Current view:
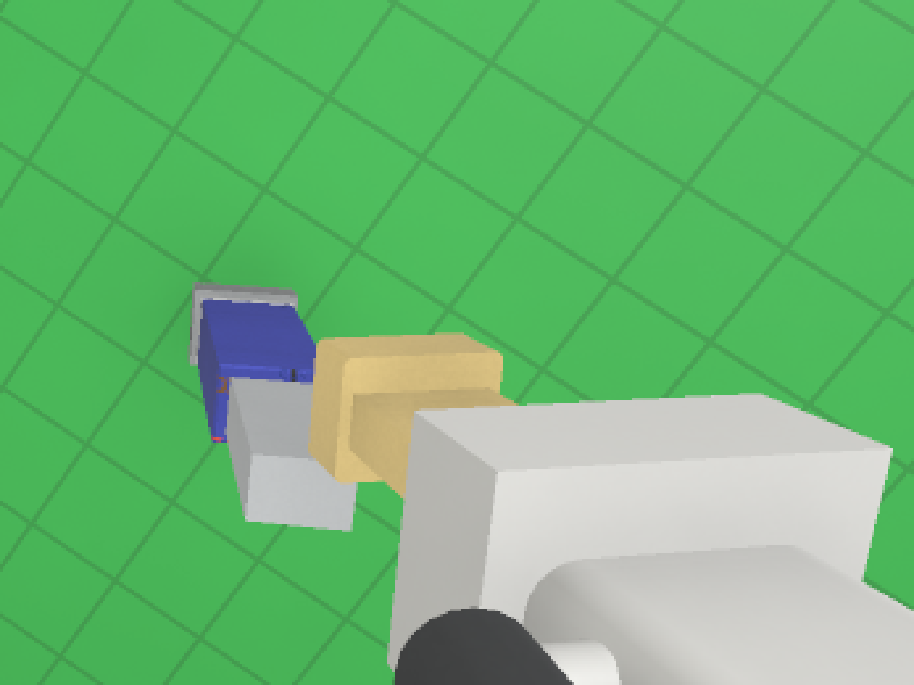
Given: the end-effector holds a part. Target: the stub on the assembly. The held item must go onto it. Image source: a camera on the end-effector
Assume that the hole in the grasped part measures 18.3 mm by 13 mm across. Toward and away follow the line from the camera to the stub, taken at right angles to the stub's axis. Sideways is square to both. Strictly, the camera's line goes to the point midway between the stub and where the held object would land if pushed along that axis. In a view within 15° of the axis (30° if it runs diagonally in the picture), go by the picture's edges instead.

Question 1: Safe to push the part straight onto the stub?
No. Tilt the part's back end 13° to the left and 7° toward the viewer, pivoting on its leading end. Move the part 19.5 mm to the left and 11.9 mm away from the viewer. Then guide it straight on.
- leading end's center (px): (386, 394)
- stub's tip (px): (301, 492)
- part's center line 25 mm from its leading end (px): (482, 464)
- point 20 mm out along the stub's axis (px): (324, 556)
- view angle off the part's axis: 36°
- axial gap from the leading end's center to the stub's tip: 3.3 mm
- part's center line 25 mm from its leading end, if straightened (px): (435, 464)
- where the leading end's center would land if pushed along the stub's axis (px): (381, 387)
